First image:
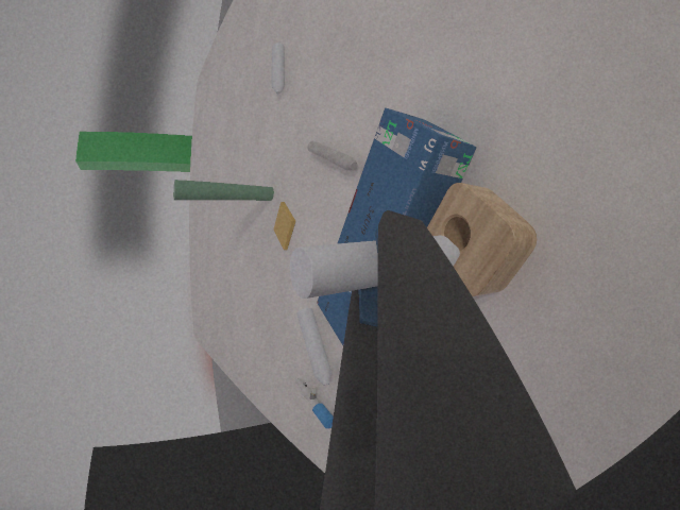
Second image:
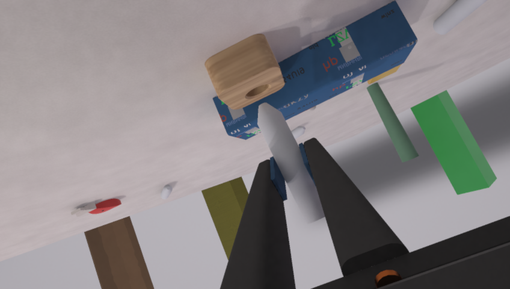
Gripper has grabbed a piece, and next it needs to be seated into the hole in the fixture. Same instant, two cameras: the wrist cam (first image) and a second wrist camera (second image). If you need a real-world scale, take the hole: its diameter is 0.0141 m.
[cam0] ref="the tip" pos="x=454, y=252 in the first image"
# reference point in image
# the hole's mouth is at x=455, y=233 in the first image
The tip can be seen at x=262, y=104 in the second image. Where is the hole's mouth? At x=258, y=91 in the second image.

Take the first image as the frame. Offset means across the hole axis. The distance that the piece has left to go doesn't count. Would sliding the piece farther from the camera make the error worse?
No
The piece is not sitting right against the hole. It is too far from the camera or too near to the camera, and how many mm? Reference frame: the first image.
Too near to the camera, by 9.1 mm.
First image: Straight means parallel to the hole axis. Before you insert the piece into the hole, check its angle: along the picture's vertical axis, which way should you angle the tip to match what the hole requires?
Down
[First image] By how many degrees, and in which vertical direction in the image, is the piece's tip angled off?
4° up
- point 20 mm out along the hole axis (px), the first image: x=421, y=232
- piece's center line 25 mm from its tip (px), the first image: x=406, y=259
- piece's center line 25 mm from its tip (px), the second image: x=284, y=147
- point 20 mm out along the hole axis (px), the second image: x=272, y=123
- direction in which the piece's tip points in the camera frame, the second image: [-0.42, -0.88, 0.23]
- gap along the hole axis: 11.3 mm
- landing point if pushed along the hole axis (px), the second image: x=254, y=85
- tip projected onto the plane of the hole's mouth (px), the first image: x=472, y=252
